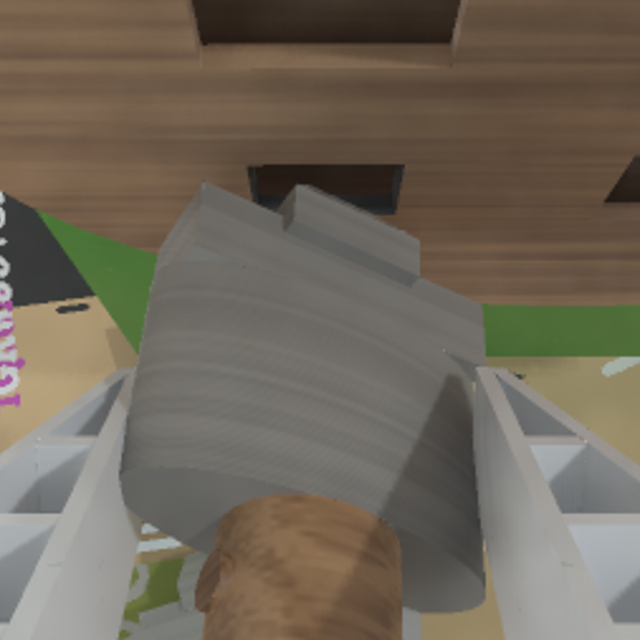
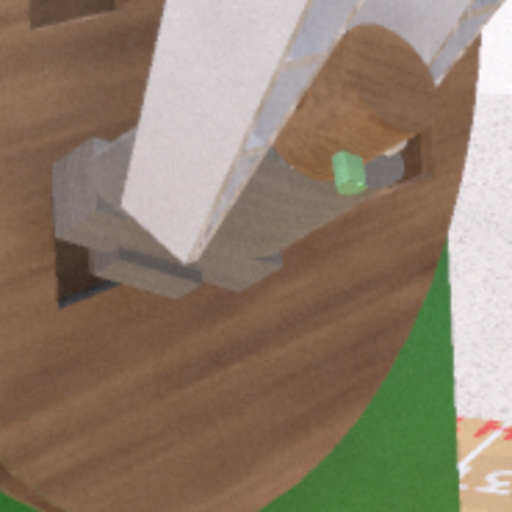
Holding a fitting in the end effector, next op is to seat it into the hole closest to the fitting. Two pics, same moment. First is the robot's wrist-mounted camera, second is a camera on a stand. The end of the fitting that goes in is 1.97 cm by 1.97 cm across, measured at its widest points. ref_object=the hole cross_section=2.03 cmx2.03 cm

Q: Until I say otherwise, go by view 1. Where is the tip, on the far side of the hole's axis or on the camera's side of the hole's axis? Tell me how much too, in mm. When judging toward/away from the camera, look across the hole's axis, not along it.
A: far side, 2.2 mm

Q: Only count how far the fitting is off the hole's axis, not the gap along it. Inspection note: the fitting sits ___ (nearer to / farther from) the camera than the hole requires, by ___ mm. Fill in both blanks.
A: Farther from, 2.2 mm
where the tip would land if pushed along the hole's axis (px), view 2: (92, 250)
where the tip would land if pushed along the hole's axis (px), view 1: (325, 196)
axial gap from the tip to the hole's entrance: 4.6 mm
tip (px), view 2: (111, 252)

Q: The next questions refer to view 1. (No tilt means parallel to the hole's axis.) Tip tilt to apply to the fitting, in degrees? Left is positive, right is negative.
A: +2.1°
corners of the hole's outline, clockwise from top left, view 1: (251, 166), (399, 166), (391, 213), (259, 213)
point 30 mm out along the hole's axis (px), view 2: (220, 255)
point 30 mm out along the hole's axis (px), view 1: (326, 395)
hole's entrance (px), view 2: (91, 238)
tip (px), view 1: (325, 225)
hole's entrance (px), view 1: (325, 191)

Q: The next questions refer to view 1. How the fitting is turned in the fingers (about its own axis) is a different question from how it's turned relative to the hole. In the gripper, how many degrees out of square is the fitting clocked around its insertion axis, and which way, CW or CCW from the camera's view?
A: 29.4° CW

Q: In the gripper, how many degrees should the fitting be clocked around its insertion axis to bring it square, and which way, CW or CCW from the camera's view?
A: 29.4° CCW
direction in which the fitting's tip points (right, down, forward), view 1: [0.04, -0.72, 0.70]
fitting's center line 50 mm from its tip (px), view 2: (289, 140)

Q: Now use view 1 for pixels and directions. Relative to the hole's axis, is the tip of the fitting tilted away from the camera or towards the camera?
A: away

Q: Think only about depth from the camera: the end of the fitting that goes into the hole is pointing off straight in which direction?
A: Away from the camera

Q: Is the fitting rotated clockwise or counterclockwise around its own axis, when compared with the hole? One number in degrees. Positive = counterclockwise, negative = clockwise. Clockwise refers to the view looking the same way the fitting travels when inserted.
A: -29.2
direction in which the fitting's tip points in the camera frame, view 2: [-0.67, 0.50, 0.55]

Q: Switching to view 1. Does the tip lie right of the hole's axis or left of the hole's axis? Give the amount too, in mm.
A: 0.0 mm
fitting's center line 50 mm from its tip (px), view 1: (310, 511)
